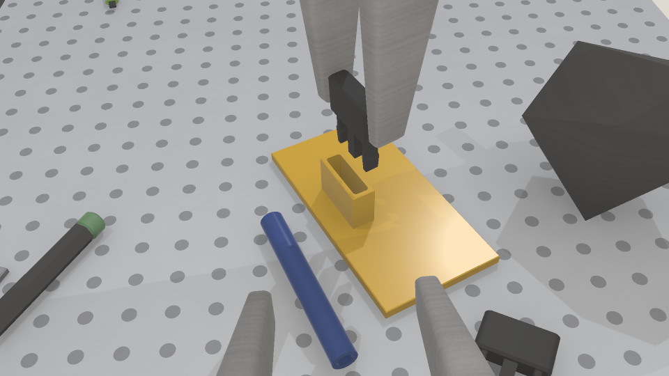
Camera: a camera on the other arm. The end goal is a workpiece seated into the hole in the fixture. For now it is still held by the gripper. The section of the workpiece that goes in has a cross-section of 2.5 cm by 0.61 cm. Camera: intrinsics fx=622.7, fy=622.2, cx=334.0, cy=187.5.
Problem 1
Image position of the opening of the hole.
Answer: (346, 173)
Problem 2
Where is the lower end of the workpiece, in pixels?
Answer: (357, 153)
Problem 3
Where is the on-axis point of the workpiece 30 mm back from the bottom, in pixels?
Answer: (355, 98)
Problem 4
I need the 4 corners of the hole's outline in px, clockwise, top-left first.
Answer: (325, 159), (339, 153), (369, 189), (354, 195)
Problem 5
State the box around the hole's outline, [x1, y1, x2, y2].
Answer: [325, 153, 369, 195]
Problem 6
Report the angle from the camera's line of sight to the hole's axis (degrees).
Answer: 46°
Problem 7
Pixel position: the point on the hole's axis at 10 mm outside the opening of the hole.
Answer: (346, 156)
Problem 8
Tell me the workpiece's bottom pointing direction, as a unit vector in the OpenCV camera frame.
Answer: [0.05, 0.65, 0.75]
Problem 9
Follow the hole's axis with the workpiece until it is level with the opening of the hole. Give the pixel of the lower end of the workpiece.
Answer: (357, 177)
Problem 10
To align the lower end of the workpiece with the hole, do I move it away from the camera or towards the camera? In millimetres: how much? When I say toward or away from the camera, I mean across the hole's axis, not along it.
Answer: Away, 2.6 mm
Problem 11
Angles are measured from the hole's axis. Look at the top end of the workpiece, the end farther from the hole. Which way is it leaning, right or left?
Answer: Left
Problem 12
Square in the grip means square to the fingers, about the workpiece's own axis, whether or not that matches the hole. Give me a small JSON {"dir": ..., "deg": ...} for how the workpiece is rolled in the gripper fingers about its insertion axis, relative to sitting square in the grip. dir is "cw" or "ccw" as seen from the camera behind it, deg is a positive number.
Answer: {"dir": "cw", "deg": 3}
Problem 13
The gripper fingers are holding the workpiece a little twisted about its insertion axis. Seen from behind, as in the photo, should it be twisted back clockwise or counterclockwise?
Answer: Counterclockwise
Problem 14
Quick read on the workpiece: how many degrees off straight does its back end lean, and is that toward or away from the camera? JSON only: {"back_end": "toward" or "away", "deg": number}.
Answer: {"back_end": "toward", "deg": 4}
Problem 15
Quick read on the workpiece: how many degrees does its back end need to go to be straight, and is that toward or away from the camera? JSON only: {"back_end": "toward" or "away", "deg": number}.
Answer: {"back_end": "away", "deg": 4}
